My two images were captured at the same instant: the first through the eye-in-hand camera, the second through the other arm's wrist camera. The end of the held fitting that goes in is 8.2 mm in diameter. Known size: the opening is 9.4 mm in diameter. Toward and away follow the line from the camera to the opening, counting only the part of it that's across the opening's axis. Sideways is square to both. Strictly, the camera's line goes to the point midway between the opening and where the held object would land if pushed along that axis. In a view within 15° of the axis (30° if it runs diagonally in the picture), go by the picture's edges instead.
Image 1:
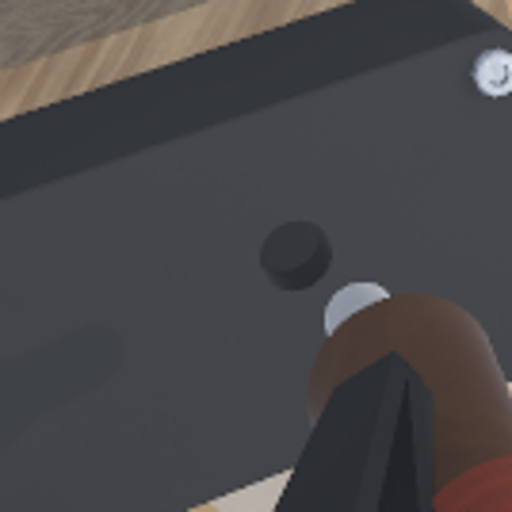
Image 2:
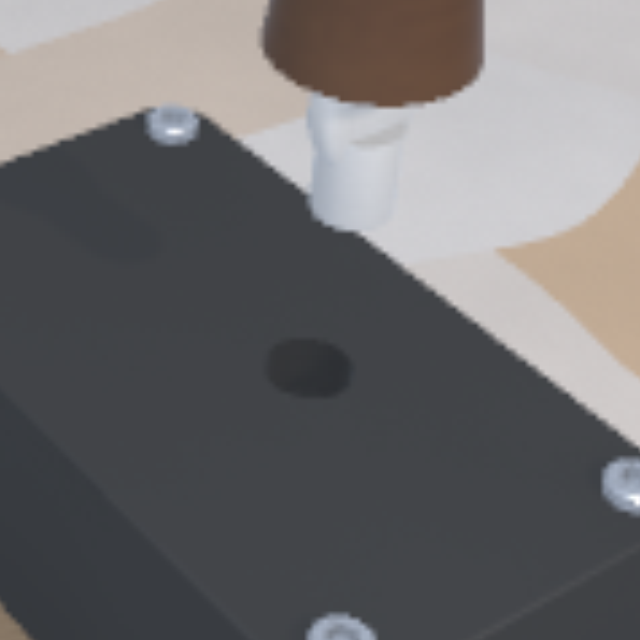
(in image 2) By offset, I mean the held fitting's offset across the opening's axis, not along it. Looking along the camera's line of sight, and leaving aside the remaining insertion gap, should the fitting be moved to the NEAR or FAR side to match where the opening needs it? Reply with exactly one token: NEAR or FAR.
FAR

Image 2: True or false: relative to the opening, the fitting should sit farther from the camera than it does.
True

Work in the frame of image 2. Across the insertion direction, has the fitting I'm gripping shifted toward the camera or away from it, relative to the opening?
It has shifted toward the camera.

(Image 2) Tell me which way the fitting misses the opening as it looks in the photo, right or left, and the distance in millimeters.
Right, 2 millimeters

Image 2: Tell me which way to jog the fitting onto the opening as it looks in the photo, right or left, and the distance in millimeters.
Left, 2 millimeters
